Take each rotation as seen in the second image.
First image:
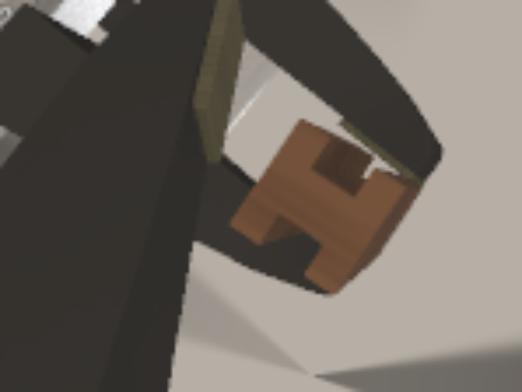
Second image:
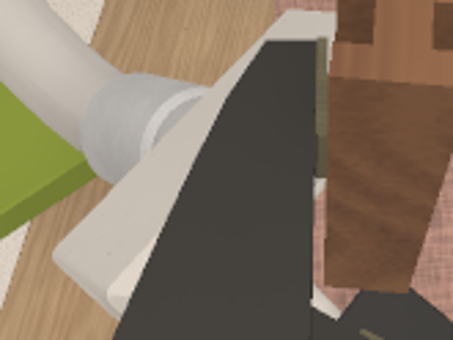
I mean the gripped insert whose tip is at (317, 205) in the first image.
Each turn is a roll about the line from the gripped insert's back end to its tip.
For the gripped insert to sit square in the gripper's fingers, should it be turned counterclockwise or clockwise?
counterclockwise
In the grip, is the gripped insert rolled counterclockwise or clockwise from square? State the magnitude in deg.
clockwise, 5°
